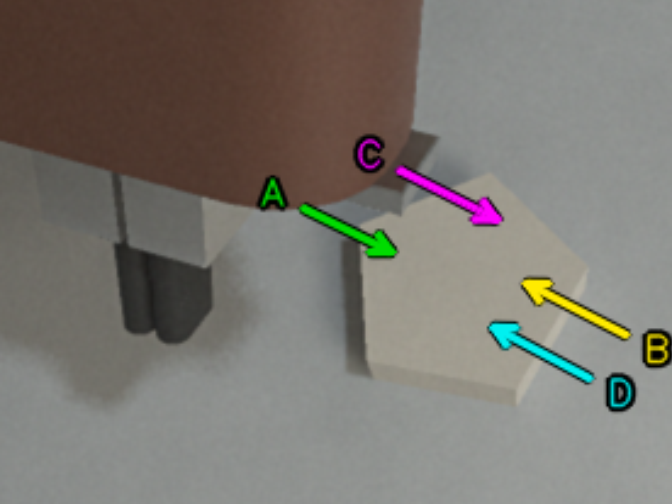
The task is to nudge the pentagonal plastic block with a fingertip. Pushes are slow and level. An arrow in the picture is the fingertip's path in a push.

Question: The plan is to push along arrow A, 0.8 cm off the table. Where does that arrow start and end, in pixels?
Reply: From [303, 208] to [391, 252]

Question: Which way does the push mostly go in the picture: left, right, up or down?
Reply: right

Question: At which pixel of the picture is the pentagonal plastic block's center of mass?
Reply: [465, 290]

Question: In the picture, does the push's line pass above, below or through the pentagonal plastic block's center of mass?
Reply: Through it

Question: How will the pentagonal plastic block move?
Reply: It slides along with almost no turn.
